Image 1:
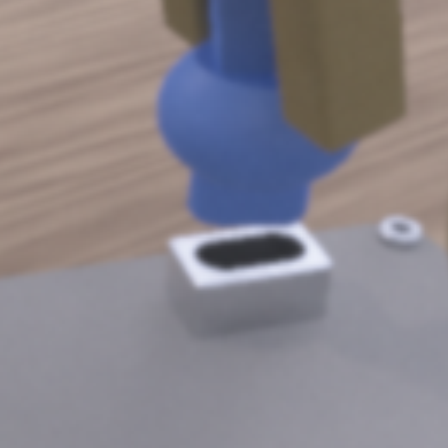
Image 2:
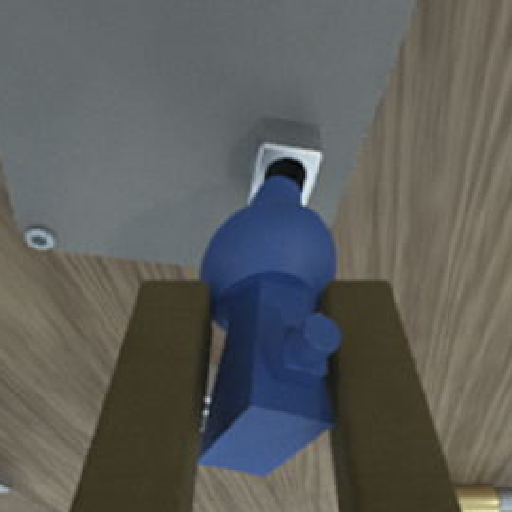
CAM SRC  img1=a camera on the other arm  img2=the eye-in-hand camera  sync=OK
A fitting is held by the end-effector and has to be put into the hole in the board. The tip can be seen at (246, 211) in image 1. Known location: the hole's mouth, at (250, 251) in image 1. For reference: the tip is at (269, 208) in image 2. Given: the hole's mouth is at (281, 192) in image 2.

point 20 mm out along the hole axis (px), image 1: (265, 124)
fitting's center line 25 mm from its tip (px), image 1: (271, 46)
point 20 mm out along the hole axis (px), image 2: (285, 267)
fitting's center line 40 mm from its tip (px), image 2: (260, 410)
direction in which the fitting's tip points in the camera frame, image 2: [0.03, -0.79, 0.61]
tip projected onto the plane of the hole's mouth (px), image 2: (268, 177)
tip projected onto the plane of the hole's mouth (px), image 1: (239, 266)

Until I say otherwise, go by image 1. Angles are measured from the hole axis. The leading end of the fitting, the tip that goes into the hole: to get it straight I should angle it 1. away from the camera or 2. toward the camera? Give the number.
2

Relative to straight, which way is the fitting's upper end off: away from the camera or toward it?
Its upper end is off toward the camera.

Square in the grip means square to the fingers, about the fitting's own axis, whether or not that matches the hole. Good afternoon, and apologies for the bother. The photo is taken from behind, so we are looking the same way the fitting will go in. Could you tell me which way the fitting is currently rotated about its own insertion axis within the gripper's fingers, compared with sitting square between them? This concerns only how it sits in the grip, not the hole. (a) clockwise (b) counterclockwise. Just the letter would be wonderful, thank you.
a

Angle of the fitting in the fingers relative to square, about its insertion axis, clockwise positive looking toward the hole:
+24°

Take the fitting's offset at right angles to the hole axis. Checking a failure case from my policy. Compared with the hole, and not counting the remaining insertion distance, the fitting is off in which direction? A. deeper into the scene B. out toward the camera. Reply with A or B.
B

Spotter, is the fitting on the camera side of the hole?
Yes

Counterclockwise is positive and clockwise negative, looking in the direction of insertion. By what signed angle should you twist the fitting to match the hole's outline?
+13°
